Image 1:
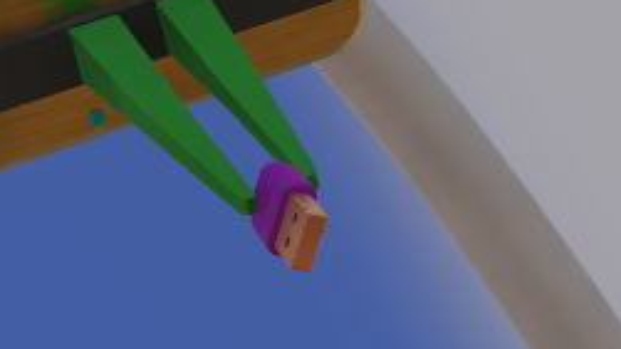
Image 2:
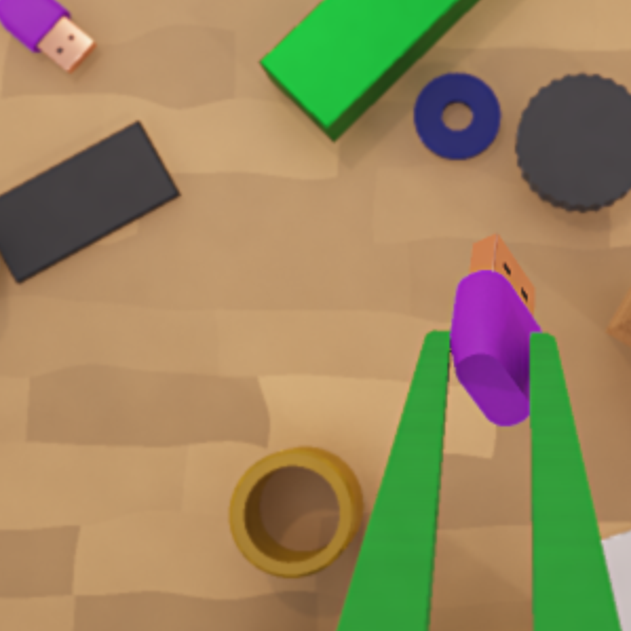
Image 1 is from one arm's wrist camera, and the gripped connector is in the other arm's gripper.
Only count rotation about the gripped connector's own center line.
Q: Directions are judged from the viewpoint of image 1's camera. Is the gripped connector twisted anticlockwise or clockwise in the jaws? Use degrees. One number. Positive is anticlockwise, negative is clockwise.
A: -31
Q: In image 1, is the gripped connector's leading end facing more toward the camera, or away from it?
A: toward
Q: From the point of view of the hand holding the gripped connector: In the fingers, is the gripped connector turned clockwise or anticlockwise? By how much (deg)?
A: anticlockwise, 31 degrees
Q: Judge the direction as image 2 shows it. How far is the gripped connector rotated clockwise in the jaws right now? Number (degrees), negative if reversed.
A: -31
